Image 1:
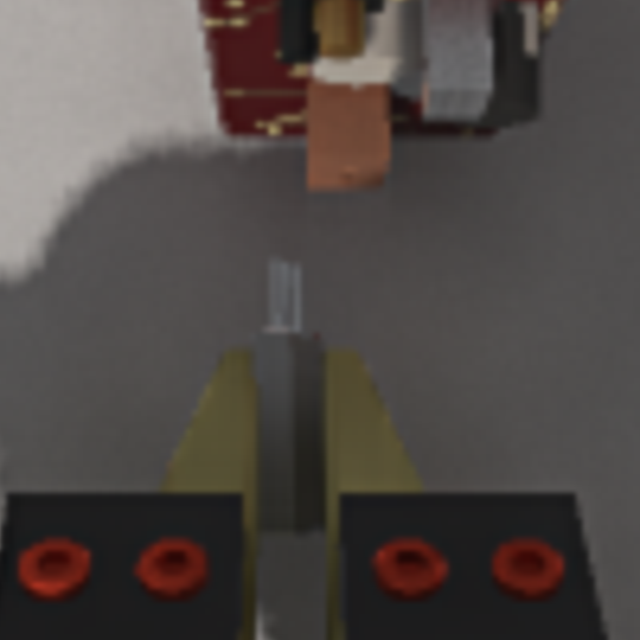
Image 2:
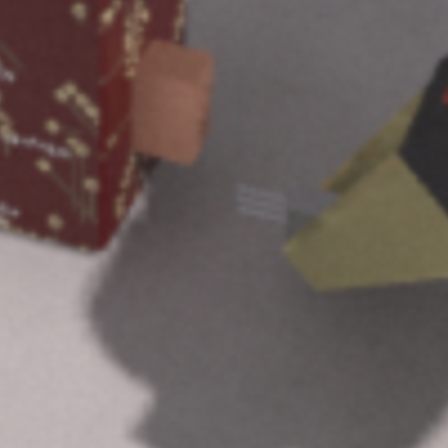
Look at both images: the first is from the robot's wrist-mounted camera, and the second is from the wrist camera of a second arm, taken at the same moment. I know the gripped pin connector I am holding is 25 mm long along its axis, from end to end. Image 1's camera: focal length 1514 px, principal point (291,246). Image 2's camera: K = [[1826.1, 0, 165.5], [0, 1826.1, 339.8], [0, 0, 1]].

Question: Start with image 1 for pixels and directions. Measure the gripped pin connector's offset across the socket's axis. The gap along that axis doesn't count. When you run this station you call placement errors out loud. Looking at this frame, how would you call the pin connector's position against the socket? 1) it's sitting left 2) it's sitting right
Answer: 1
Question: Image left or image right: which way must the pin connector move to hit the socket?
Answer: Image right
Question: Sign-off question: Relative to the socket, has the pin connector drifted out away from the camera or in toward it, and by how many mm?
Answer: Out away from the camera, 7.5 mm
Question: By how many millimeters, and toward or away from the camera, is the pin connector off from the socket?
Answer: 7.5 mm away from the camera.
